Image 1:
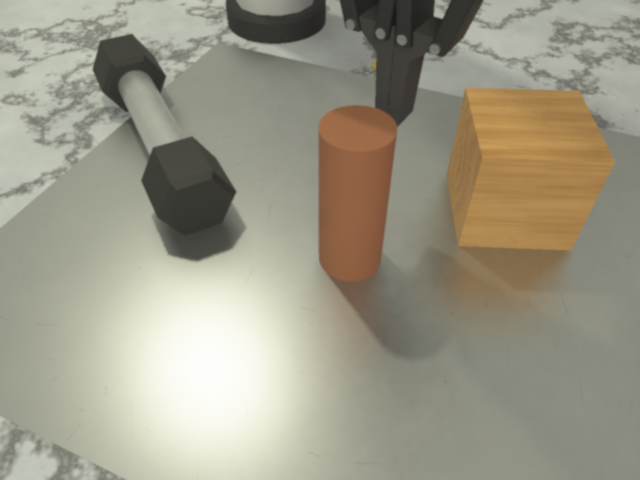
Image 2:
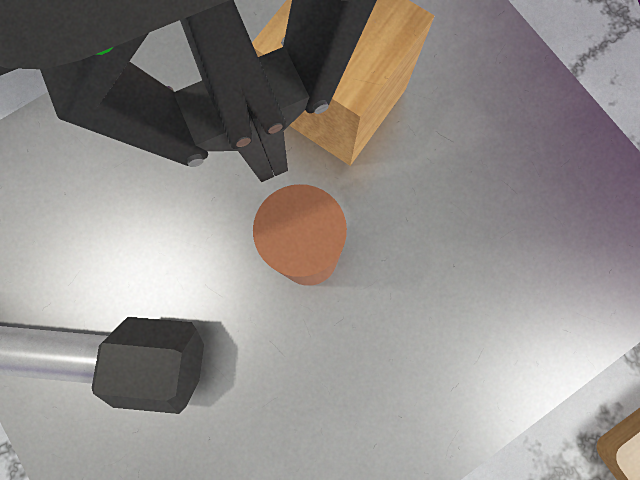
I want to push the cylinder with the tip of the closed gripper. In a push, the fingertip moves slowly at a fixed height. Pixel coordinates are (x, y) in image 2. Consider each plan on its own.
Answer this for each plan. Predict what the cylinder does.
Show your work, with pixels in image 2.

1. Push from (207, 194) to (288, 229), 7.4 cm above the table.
Center of mass: (305, 246)
The push is 7.4 cm up, and the edge of the base is 1.7 cm past the center of mass.
Tipping takes table friction over about 0.2, and most tables have more.
Answer: It starts to tip over.

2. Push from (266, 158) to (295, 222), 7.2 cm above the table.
Center of mass: (305, 246)
The push is 7.2 cm up, and the edge of the base is 1.7 cm past the center of mass.
Tipping takes table friction over about 0.2, and most tables have more.
Answer: It starts to tip over.
